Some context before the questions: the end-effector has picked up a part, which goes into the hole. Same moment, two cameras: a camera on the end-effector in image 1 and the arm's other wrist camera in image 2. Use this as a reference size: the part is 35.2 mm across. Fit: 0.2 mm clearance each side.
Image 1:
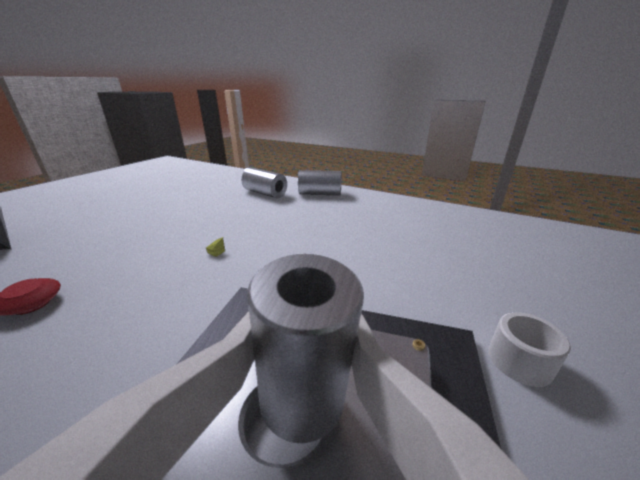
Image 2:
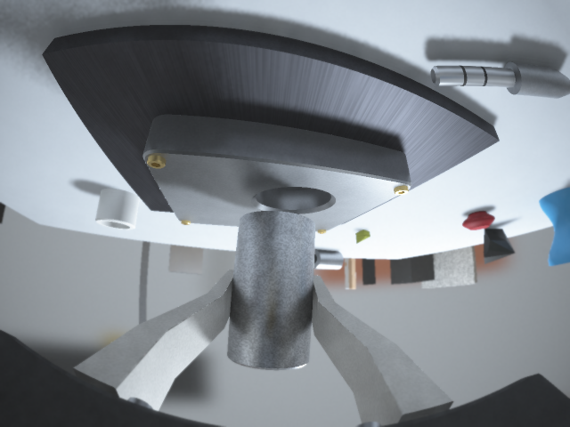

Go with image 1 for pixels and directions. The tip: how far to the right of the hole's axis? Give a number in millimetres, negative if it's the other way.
+7.7
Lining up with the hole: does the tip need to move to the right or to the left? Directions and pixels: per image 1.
left
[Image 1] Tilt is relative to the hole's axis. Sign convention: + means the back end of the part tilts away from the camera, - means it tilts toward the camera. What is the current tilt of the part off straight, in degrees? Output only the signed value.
-4.8
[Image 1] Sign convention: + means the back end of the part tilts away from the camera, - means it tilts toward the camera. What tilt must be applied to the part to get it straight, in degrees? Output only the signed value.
+4.8
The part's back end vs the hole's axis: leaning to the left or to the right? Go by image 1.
right
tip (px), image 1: [302, 395]
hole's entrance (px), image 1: [285, 413]
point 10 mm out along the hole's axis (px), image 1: [283, 399]
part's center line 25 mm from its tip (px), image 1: [303, 359]
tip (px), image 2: [277, 224]
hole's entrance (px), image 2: [293, 202]
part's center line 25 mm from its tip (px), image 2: [273, 278]
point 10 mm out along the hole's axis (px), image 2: [293, 223]
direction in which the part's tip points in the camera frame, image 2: [0.06, -0.94, 0.35]
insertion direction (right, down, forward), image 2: [0.00, -0.96, 0.28]
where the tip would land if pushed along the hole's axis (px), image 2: [277, 203]
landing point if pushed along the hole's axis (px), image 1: [302, 409]
